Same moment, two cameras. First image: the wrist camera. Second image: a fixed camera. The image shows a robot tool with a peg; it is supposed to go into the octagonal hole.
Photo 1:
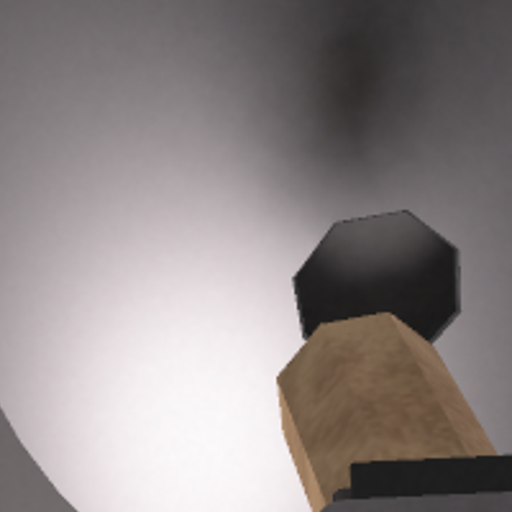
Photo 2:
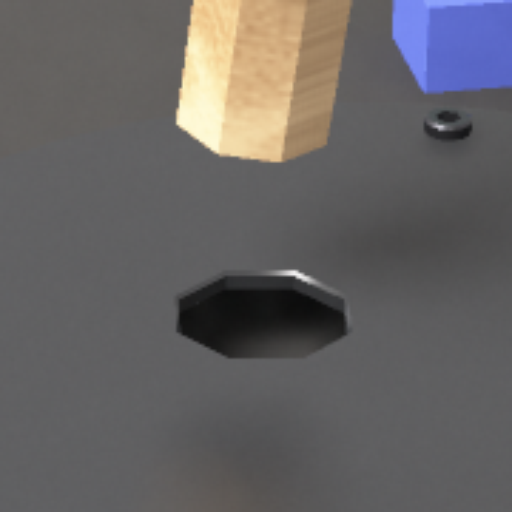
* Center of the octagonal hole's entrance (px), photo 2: (263, 313)
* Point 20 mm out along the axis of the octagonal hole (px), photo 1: (402, 384)
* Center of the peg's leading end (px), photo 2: (253, 117)

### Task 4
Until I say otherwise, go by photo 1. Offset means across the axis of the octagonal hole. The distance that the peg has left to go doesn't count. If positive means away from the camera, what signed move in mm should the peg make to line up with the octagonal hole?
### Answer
+4.1 mm
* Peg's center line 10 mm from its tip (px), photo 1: (381, 441)
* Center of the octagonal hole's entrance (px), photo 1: (379, 295)
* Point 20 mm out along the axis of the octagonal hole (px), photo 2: (267, 173)
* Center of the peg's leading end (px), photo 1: (357, 390)
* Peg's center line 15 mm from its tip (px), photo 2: (269, 12)
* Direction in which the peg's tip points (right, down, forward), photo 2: [-0.12, 0.74, 0.67]

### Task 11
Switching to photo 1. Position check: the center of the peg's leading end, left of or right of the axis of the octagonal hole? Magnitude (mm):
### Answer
Left, 5.4 mm
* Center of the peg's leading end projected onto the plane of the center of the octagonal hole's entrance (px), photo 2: (249, 288)
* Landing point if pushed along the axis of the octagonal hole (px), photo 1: (333, 279)

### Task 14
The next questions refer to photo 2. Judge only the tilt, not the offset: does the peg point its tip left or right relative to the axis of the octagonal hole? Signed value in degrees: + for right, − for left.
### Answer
-6
